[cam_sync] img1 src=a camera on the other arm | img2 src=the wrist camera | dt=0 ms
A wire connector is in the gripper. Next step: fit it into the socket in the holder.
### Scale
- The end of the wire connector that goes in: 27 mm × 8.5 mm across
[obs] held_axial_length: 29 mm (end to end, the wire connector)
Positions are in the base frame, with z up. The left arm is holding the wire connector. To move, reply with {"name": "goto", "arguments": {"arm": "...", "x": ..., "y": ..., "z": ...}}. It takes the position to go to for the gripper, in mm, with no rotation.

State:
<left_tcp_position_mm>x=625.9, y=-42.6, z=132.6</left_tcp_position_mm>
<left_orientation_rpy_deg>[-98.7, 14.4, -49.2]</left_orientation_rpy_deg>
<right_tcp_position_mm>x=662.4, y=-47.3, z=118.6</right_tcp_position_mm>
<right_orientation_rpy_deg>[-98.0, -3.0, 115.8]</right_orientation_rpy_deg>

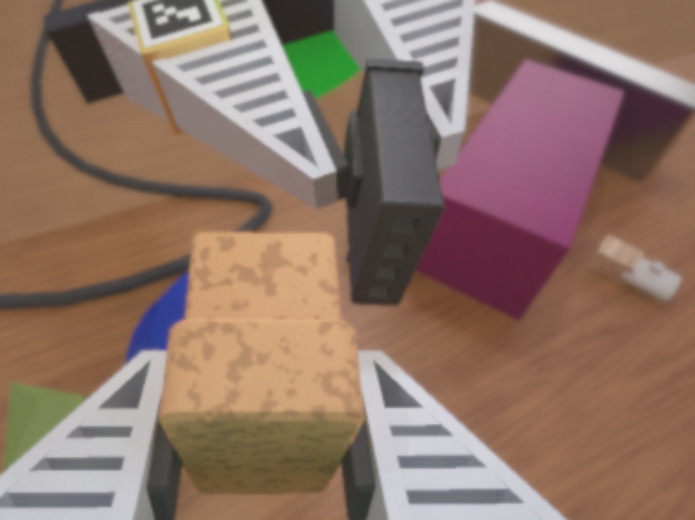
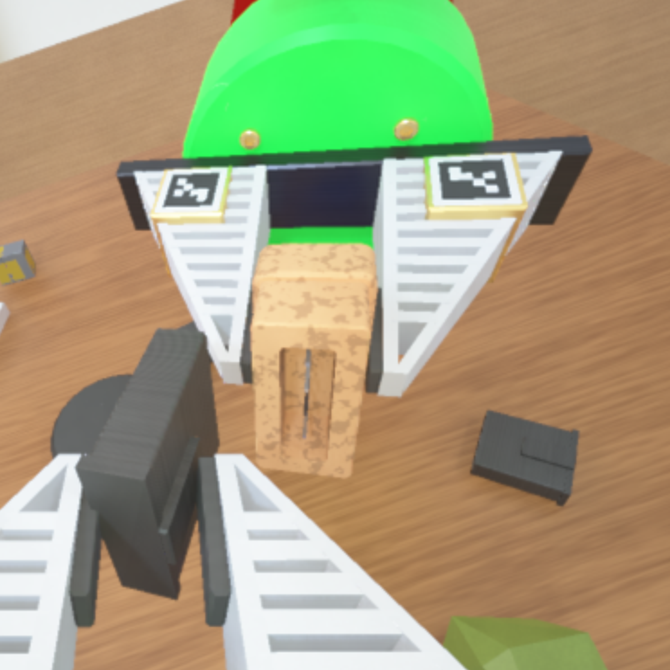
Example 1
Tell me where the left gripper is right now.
x=625.9, y=-42.6, z=132.6
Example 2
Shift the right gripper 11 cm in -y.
{"name": "goto", "arguments": {"arm": "right", "x": 662.4, "y": -157.3, "z": 118.6}}
